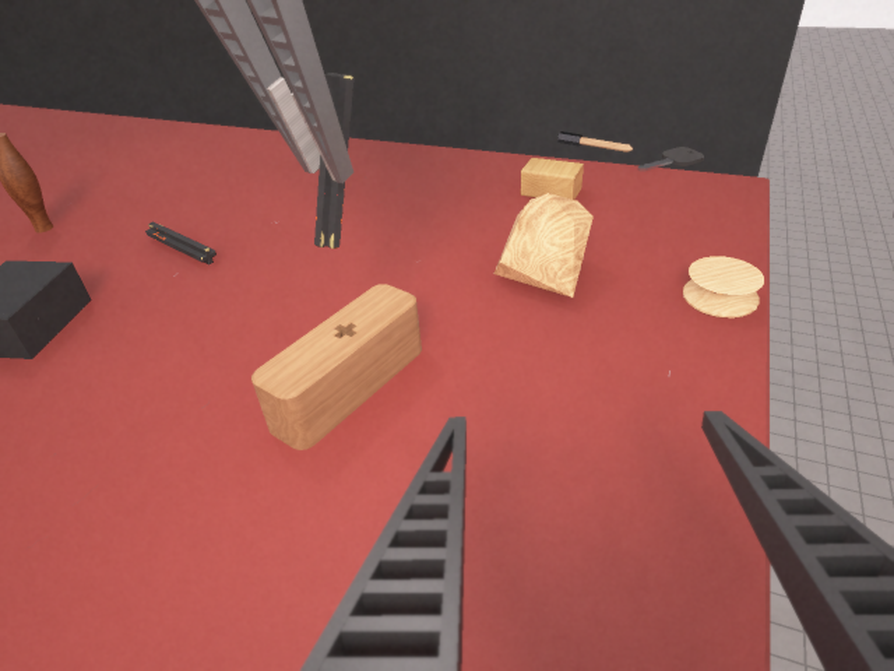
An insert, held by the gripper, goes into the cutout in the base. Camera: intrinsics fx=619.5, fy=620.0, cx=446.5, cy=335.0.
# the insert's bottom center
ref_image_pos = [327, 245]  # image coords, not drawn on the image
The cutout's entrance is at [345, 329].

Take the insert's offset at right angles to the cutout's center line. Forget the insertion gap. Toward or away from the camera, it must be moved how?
Toward the camera

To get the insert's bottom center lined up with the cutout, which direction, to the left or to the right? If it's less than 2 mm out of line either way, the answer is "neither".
neither

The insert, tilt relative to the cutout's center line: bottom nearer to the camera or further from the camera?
nearer

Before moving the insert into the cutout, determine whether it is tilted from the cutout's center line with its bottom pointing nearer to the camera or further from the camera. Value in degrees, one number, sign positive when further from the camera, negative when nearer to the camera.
-11

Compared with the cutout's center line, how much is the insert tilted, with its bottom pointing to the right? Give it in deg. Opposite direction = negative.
-15

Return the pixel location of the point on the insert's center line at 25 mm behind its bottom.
[331, 187]

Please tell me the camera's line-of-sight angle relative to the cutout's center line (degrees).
53

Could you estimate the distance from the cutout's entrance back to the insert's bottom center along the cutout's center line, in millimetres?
44.1

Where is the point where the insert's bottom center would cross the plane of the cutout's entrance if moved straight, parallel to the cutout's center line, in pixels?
[343, 325]

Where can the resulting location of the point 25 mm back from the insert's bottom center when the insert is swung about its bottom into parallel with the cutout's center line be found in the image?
[316, 192]
